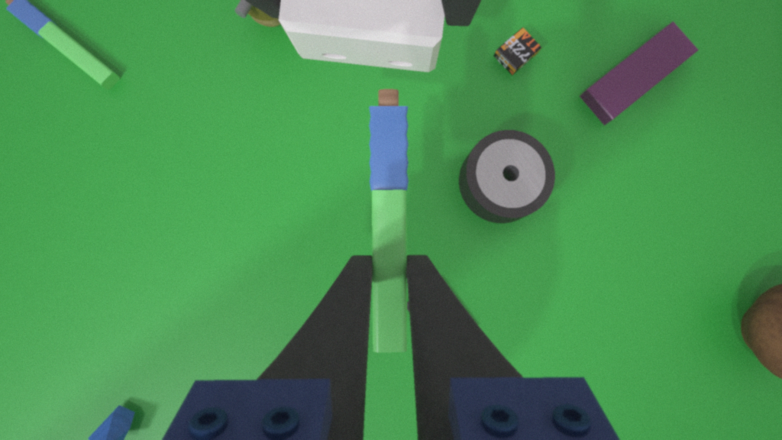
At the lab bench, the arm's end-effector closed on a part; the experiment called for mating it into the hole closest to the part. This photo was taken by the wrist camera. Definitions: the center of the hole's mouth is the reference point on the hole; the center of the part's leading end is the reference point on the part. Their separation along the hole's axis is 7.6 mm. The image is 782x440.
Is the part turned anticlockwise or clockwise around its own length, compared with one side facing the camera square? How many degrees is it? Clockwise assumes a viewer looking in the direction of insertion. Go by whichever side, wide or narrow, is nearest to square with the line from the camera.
0 degrees
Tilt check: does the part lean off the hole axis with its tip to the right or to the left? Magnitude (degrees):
left, 7 degrees
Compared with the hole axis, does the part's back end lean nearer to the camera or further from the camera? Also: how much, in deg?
further, 1 degree
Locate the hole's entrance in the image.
[400, 63]
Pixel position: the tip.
[388, 90]
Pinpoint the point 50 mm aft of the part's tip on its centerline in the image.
[389, 272]
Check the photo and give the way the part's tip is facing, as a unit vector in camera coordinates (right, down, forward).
[-0.01, -1.00, -0.02]
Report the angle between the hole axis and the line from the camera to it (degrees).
72 degrees
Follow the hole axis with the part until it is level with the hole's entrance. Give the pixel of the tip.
[391, 62]
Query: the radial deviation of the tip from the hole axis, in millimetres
2.4 mm
